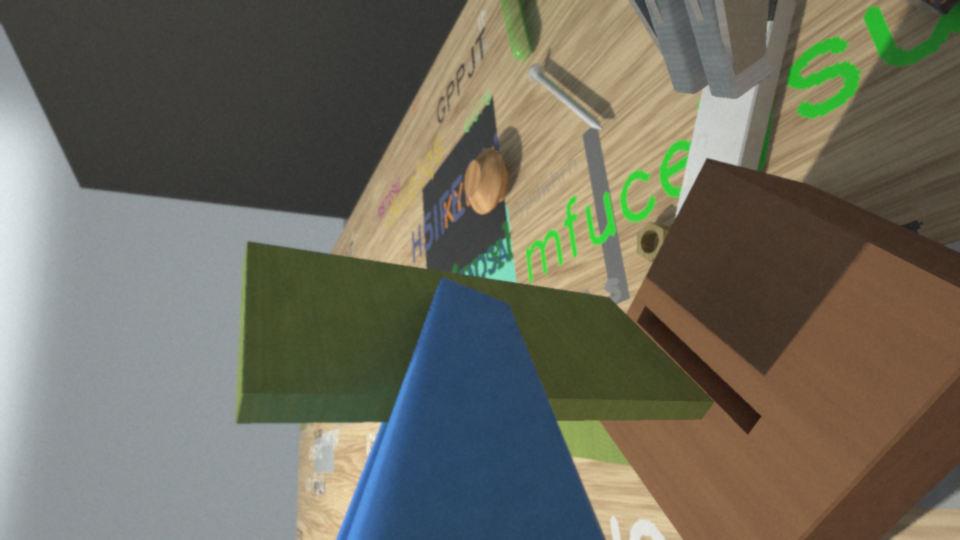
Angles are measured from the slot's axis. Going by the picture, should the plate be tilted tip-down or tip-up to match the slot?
tip-up
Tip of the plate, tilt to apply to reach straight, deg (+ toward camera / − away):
2.8°
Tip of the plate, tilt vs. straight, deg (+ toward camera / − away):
-2.8°
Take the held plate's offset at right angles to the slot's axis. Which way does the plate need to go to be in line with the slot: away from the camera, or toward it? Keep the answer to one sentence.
It needs to go toward the camera.
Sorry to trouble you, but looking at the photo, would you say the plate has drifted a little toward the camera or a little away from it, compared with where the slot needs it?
away
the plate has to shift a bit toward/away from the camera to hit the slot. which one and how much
toward, 4 mm
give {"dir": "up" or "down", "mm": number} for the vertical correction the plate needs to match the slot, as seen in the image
{"dir": "down", "mm": 3}
